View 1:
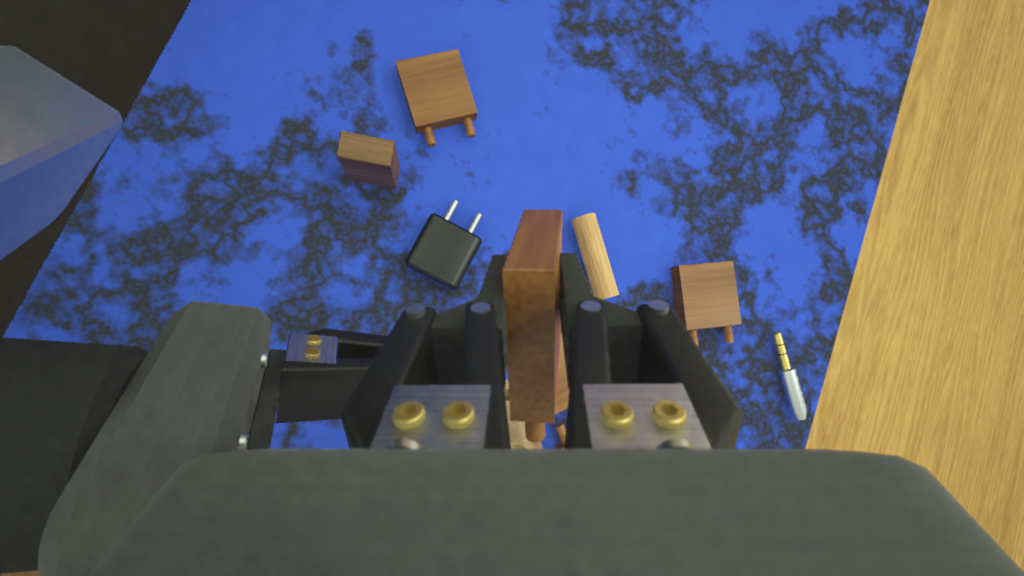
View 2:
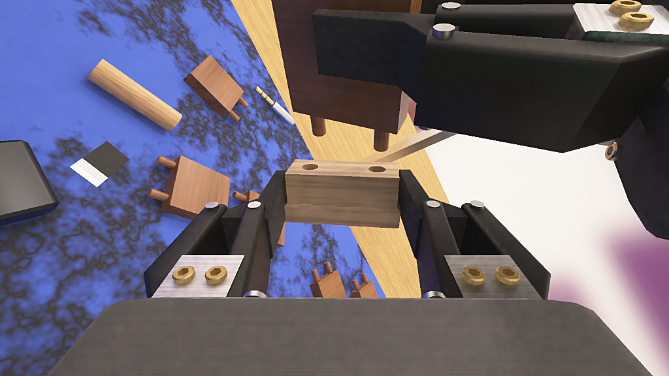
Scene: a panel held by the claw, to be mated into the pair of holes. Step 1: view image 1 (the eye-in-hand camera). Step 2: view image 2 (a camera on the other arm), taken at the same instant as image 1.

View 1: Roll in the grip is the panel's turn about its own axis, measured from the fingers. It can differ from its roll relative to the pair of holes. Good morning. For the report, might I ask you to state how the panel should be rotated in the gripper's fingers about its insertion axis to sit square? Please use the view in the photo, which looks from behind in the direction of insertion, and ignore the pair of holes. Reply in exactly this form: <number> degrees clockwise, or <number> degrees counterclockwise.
5.6 degrees counterclockwise

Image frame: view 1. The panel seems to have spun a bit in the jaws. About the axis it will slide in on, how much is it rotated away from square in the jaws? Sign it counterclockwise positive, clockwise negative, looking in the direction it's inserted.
-5.6°

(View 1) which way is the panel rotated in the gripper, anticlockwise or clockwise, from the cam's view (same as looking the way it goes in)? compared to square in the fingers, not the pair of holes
clockwise

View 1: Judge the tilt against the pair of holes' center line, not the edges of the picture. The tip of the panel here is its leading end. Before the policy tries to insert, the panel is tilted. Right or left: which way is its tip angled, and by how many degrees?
Right, 19.0 degrees

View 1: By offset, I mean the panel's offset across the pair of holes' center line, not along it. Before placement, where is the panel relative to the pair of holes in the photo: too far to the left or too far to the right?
It's too far to the right.

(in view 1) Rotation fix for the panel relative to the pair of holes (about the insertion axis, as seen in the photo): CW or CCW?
CCW

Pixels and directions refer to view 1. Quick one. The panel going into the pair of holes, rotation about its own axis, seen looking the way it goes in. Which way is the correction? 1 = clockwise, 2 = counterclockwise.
2

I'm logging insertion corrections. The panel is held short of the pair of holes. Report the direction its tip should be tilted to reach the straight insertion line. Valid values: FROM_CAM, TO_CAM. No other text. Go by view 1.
TO_CAM
